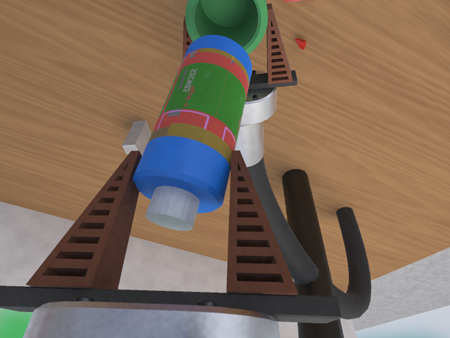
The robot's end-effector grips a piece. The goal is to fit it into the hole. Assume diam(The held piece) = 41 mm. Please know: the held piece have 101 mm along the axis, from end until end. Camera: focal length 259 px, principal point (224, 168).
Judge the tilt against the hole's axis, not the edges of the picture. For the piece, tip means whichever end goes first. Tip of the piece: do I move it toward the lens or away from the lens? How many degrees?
Away from the lens, 7°
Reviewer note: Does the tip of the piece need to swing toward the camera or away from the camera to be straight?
The tip needs to swing 7° away from the camera.
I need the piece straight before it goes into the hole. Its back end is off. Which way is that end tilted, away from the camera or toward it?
Away from the camera.
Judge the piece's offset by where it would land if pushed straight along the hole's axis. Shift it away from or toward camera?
Toward
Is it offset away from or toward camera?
Away
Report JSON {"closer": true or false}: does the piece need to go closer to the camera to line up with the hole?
{"closer": true}
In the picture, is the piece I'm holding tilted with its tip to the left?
No
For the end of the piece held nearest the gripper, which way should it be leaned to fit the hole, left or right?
right
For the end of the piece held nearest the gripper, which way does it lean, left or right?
left
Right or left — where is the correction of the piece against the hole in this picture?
Right
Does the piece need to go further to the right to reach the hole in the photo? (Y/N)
Y
